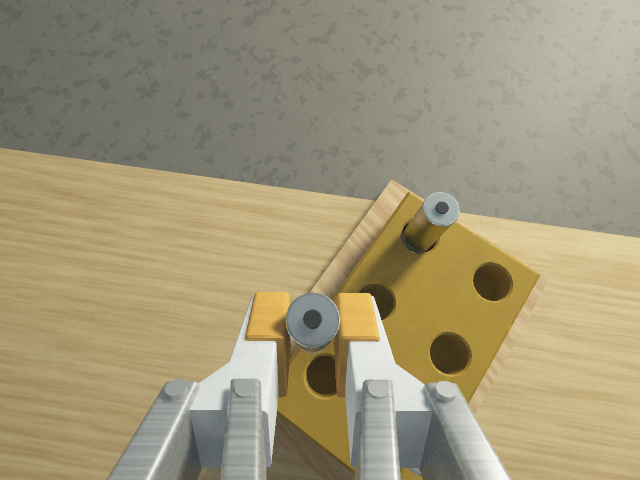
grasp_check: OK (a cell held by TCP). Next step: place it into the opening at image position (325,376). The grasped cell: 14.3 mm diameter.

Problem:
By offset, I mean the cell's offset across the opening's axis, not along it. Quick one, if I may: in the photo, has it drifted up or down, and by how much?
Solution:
Up, 16 mm
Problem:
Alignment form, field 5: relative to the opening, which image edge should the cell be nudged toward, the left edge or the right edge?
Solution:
Right edge
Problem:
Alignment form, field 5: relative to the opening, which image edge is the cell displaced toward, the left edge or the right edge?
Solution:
Left edge
